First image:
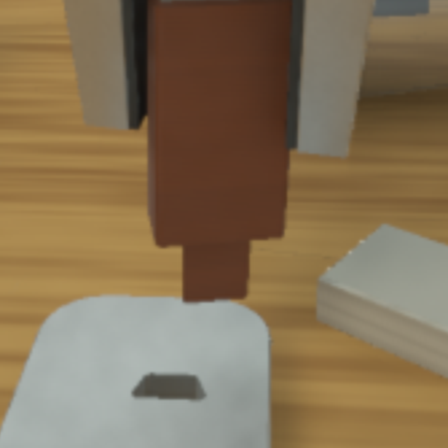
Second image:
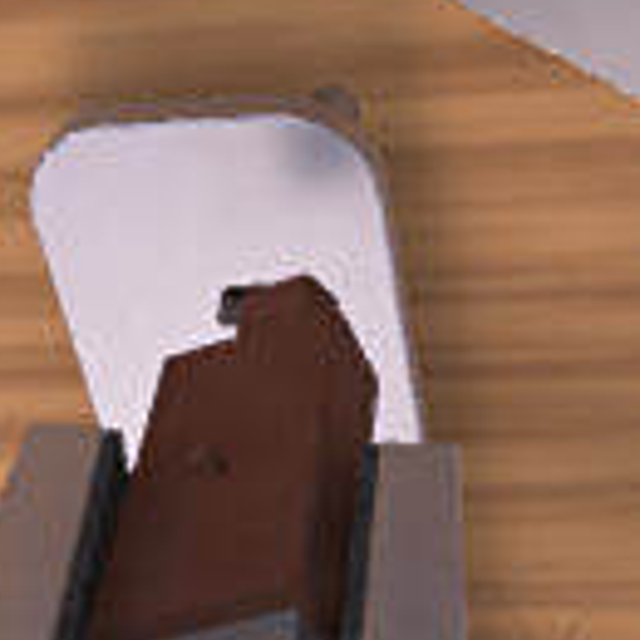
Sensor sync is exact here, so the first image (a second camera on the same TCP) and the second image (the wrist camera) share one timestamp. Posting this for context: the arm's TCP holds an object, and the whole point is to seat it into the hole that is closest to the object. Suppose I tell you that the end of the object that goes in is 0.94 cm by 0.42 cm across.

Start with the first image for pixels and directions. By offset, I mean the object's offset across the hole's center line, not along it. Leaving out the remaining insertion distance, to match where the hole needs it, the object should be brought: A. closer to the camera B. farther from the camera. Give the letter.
A
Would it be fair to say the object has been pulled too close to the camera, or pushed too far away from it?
pushed
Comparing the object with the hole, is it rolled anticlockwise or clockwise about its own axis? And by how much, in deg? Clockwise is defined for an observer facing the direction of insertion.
15 degrees anticlockwise
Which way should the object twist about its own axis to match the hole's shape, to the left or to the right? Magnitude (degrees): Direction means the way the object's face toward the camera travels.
15 degrees left
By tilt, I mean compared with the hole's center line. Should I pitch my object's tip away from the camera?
No.
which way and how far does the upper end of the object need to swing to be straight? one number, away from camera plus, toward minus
+2°
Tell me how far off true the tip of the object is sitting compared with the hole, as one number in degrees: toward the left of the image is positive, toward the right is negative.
3°
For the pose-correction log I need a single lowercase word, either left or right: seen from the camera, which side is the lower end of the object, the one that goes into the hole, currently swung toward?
left
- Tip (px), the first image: (212, 292)
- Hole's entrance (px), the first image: (169, 386)
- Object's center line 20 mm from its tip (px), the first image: (216, 167)
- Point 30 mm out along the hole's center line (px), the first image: (160, 195)
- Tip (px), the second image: (286, 297)
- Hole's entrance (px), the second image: (262, 304)
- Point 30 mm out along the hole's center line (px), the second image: (201, 501)
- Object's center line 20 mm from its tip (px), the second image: (258, 437)
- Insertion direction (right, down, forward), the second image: [0.11, -0.64, 0.76]
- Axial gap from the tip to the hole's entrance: 10.3 mm
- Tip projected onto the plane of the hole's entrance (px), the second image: (303, 238)
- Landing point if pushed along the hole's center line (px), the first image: (214, 351)
